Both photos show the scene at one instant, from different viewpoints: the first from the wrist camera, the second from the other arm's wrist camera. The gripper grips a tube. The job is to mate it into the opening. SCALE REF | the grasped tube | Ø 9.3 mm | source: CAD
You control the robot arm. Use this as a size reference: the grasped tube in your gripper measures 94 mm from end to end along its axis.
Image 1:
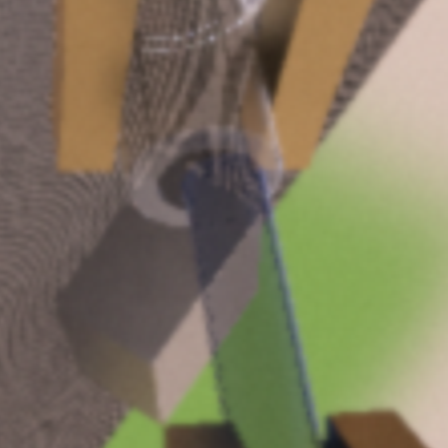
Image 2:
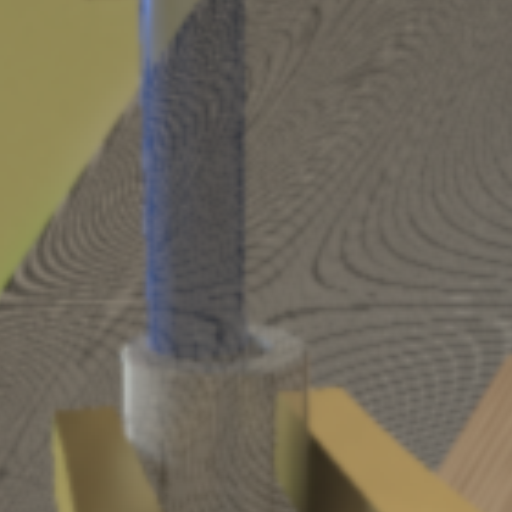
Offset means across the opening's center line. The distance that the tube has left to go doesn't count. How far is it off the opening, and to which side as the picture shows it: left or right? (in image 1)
2 mm to the right

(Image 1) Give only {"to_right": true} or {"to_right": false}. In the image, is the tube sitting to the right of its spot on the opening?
{"to_right": true}
